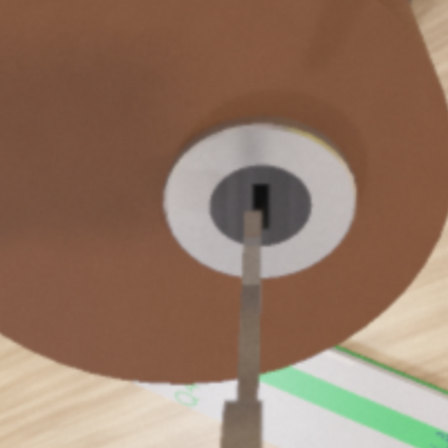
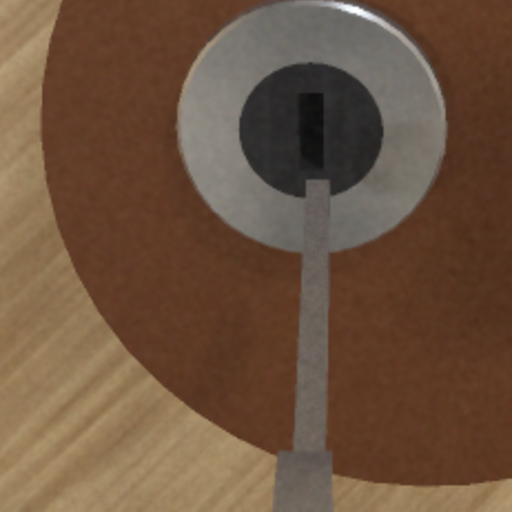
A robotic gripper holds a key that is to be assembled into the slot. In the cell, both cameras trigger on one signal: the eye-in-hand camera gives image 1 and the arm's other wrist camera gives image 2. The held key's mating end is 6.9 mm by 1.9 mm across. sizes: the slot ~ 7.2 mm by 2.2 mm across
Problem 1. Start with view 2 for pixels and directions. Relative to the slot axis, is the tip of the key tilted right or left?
left
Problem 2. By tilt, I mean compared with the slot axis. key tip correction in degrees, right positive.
3
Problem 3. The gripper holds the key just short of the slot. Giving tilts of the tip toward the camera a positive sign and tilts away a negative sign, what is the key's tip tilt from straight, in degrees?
+7°
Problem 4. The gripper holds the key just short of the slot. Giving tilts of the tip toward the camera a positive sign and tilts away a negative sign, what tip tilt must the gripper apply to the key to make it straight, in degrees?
-7°
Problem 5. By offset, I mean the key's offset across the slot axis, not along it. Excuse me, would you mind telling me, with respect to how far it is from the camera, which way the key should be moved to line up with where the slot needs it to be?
Nearer the camera
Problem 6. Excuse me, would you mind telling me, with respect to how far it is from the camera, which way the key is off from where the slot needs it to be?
Too far from the camera
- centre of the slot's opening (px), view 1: (260, 206)
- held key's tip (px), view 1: (253, 221)
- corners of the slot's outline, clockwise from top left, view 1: (251, 183), (269, 183), (269, 229), (252, 229)
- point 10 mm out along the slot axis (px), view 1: (262, 263)
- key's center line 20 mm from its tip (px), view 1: (249, 338)
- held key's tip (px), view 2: (318, 194)
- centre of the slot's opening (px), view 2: (310, 131)
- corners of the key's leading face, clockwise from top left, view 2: (307, 184), (329, 184), (329, 205), (307, 205)
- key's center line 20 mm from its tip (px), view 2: (313, 360)
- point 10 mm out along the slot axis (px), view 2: (304, 181)
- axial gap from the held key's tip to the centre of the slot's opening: 6.2 mm
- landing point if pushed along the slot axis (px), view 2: (322, 162)
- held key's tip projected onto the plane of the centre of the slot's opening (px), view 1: (252, 187)
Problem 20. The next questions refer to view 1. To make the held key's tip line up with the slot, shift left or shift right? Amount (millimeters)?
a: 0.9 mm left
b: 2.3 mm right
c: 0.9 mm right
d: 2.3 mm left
c
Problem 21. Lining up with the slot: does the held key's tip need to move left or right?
right
